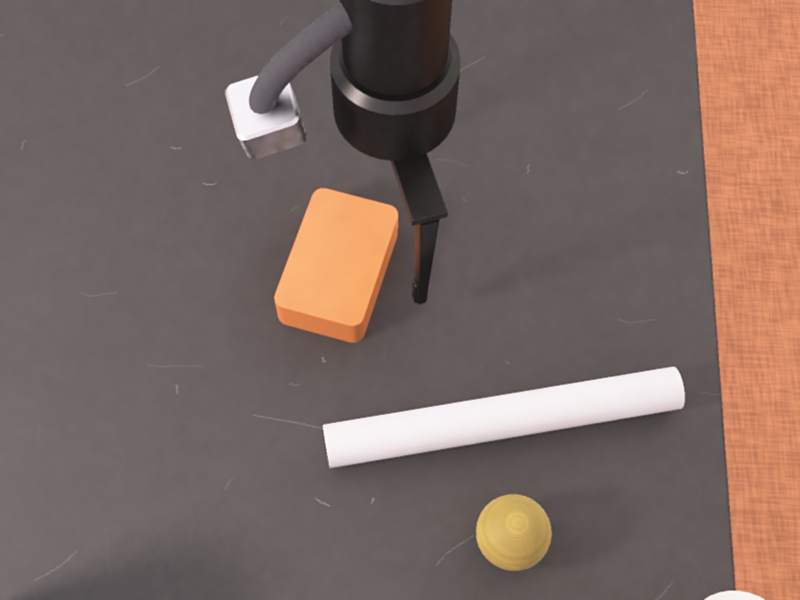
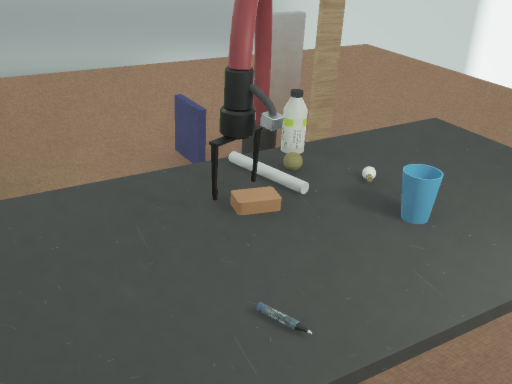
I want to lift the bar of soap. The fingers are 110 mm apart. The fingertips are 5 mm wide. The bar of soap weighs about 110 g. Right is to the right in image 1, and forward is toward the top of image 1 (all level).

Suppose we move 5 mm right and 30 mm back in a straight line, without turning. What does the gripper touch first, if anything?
Nothing
